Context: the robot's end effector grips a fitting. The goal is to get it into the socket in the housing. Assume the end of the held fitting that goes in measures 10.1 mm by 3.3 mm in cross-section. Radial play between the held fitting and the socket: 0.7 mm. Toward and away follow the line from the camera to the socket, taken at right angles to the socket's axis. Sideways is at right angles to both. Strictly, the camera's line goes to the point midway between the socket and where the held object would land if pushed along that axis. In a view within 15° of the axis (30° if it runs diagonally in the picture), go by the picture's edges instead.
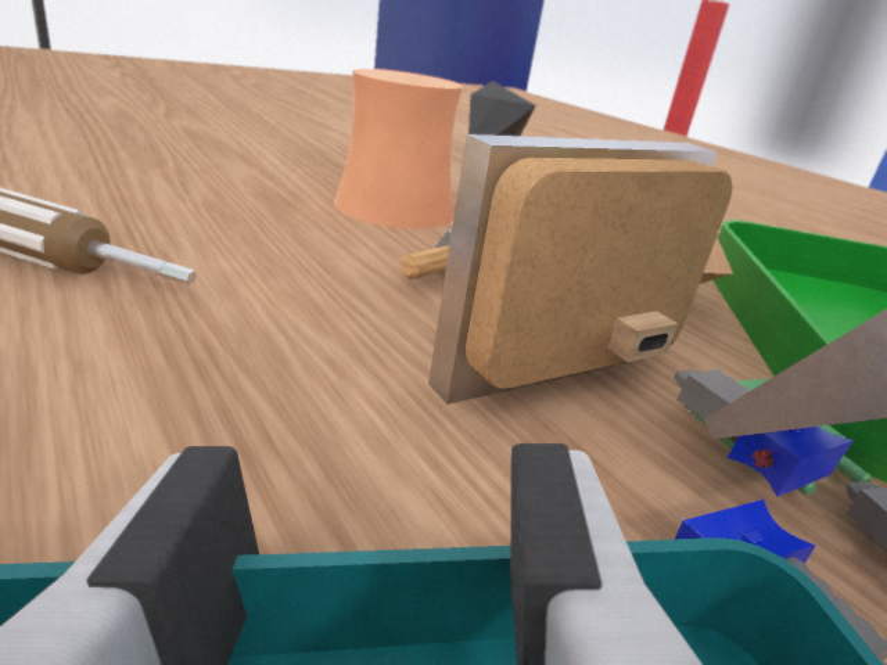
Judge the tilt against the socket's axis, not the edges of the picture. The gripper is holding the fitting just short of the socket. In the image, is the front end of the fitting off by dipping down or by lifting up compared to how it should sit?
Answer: up
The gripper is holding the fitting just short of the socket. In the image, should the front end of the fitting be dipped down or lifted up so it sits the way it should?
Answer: down
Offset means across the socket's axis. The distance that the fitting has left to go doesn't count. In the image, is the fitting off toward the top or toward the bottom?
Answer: Bottom
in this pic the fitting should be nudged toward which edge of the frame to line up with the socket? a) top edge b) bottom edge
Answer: a
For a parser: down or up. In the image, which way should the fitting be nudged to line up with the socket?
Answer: up
